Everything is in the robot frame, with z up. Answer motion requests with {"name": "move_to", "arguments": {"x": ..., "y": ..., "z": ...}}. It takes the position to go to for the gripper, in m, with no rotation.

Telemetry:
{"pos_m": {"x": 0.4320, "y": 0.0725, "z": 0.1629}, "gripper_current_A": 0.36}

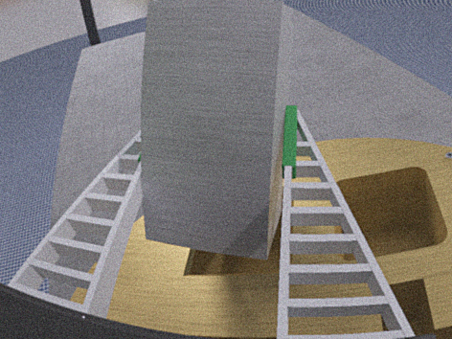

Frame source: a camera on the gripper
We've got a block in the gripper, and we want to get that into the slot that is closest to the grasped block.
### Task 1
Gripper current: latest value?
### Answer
0.36 A
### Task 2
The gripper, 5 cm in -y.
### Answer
{"name": "move_to", "arguments": {"x": 0.4320, "y": 0.0225, "z": 0.1629}}
